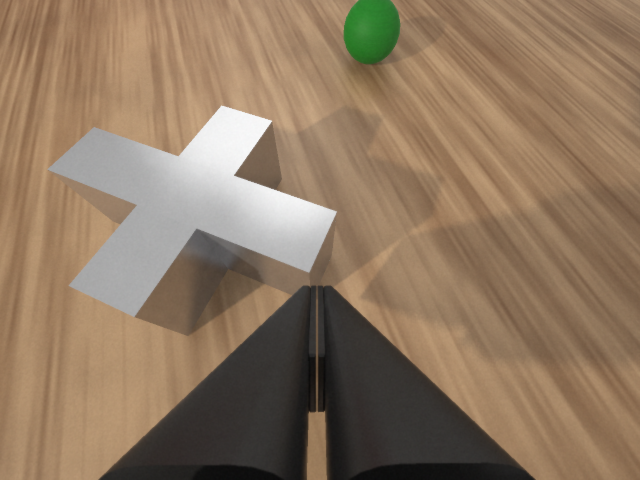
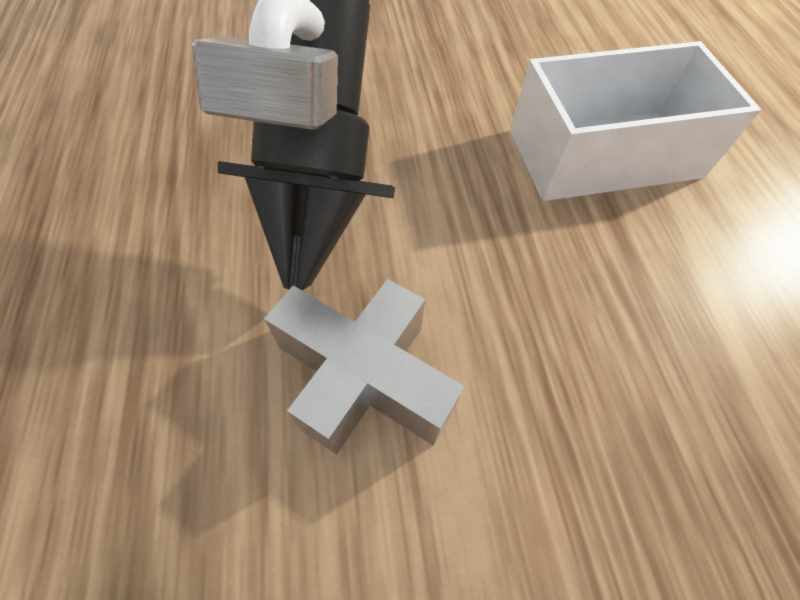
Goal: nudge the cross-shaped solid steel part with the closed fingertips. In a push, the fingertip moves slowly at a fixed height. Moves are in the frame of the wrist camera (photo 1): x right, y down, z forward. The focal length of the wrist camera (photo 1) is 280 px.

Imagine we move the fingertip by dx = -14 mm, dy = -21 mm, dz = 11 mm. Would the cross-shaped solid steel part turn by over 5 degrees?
Yes

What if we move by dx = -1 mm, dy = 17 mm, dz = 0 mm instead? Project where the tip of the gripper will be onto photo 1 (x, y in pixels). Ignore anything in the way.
(314, 362)

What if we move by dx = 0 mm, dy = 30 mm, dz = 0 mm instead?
(316, 404)

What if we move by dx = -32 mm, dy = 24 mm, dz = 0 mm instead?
(214, 383)

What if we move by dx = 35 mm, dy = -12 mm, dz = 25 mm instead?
(403, 264)
